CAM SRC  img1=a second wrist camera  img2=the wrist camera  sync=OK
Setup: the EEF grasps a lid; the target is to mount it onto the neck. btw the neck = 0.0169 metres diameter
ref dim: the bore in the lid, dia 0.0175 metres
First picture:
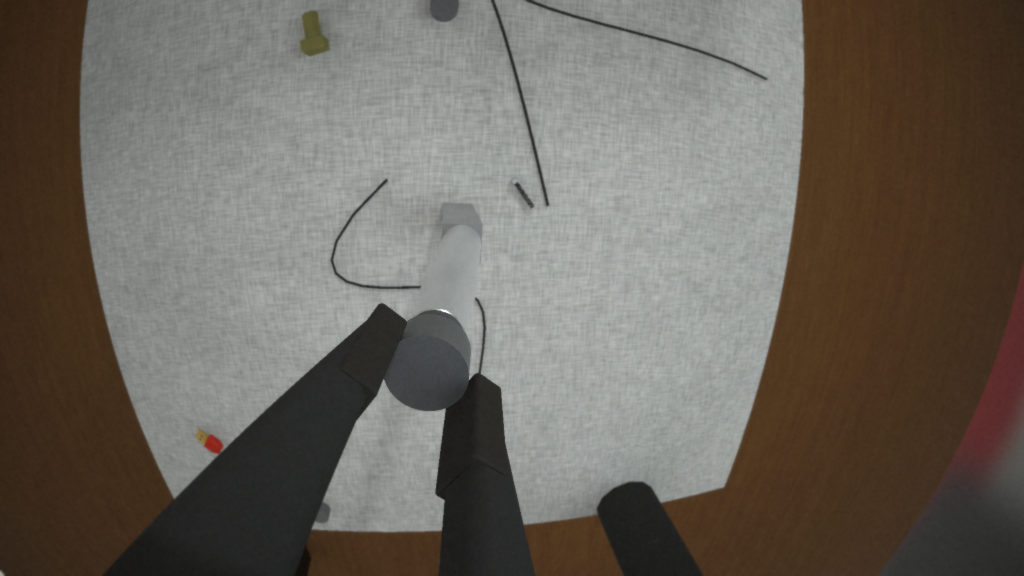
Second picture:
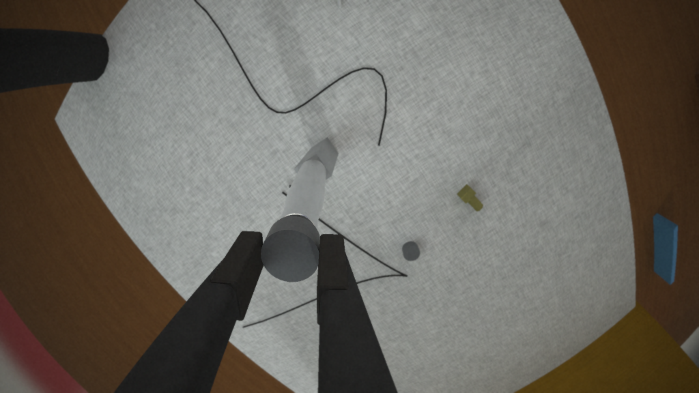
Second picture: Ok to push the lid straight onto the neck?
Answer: Yes. It's lined up and straight, so guide it straight on.
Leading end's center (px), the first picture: x=432, y=349
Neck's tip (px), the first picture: x=435, y=337
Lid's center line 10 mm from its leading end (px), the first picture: x=427, y=368
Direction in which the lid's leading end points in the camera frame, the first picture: [-0.05, -0.31, 0.95]
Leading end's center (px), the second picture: x=294, y=240
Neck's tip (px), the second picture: x=296, y=233
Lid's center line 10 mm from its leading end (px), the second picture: x=291, y=252
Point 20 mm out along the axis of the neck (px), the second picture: x=290, y=256
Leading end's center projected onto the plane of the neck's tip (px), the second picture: x=296, y=232
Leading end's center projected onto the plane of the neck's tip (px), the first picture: x=435, y=337

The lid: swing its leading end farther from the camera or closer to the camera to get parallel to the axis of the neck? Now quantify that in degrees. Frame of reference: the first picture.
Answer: 0 deg
